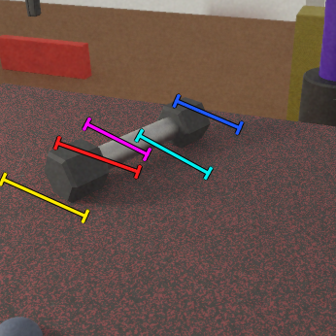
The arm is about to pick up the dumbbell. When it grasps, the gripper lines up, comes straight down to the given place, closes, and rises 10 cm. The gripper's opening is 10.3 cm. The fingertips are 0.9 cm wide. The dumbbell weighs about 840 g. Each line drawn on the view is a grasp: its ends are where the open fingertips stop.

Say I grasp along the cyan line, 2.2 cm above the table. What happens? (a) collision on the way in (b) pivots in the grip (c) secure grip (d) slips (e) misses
a
